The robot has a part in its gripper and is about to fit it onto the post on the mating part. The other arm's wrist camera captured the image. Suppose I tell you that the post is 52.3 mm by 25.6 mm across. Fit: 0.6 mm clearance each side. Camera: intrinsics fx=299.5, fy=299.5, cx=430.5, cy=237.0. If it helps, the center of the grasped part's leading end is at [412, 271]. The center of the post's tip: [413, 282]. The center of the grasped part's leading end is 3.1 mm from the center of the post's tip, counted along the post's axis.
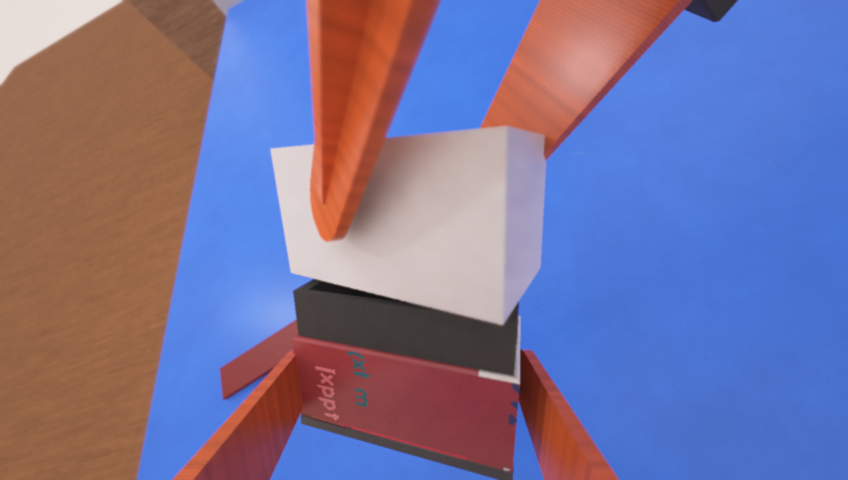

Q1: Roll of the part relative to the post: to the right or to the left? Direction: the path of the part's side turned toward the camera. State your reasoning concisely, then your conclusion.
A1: Across its leading end, its midline runs from [335, 257] to [525, 292]
Matched to the post, that would run from [318, 265] to [529, 279]
So it's rolled about 15° to the left
Final answer: left
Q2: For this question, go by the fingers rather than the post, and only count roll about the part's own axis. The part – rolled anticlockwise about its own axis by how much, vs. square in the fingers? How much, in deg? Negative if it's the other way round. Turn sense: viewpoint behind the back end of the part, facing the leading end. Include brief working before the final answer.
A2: Across its leading end, its midline runs from [335, 257] to [525, 292]
Square in the fingers, that would run from [364, 249] to [499, 311]
So it's rolled about 22° anticlockwise
Final answer: +22
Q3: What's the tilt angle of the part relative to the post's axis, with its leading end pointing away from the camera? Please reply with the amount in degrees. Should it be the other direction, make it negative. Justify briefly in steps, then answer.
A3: If it were straight, the part would be seen about 69° from end-on
It's seen about 69° from end-on
Its back end leans 69 - 69 = 0°
Final answer: 0
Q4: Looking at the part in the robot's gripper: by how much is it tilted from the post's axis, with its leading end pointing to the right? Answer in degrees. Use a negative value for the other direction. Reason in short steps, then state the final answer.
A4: Leading end at [412, 271]
30 mm back along its center line: [405, 148]
If it were straight, that would be at [410, 148]
The difference has a component of 5.2 px to the left
At about 4.38 px/mm, that's 5.2 / 4.38 = 1.2 mm
Its back end leans asin(1.2 / 30) = 2° that way, so its leading end points to the right
Final answer: +2
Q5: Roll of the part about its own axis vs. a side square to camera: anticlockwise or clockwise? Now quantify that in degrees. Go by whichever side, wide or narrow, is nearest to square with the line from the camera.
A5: clockwise, 35°
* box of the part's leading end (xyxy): [291, 245, 540, 326]
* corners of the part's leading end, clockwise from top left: [291, 273], [368, 245], [540, 269], [502, 326]
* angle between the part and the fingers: 38°
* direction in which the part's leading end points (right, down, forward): [0.04, 0.97, 0.25]
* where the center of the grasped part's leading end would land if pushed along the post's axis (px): [412, 282]
